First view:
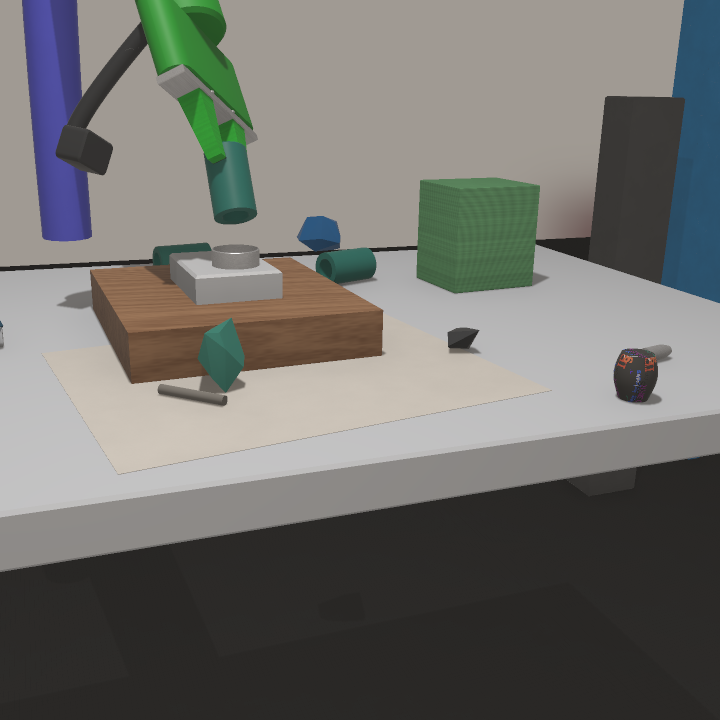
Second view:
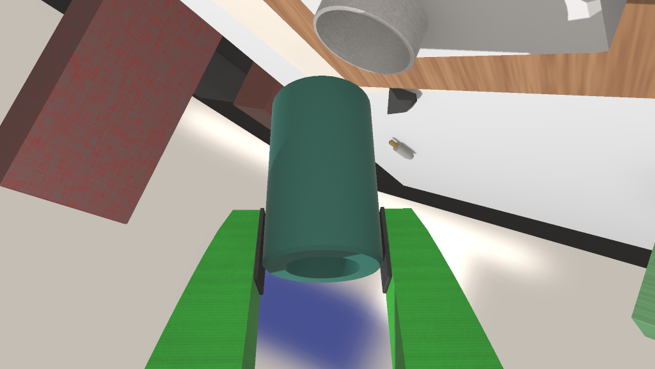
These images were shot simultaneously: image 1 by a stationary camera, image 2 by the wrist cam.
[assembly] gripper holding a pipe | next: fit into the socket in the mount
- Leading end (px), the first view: x=235, y=216
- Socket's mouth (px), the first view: x=235, y=248
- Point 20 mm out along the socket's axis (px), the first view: x=234, y=220
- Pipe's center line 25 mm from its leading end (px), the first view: x=230, y=183
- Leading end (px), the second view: x=321, y=110
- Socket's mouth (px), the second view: x=362, y=44
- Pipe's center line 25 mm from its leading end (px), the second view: x=322, y=180
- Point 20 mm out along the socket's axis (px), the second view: x=337, y=100
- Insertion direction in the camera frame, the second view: [0.40, -0.91, 0.13]
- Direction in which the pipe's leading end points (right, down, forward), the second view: [-0.01, -0.88, 0.47]
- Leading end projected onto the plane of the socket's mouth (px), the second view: x=351, y=44
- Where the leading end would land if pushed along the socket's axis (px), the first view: x=236, y=249
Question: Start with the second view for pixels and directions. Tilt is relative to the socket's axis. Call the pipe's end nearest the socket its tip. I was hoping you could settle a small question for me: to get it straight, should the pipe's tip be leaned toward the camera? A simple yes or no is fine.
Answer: Yes
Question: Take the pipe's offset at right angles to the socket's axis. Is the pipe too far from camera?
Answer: Yes
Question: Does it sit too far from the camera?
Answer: Yes.
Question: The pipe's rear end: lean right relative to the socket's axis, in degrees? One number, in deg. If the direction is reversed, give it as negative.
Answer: 20
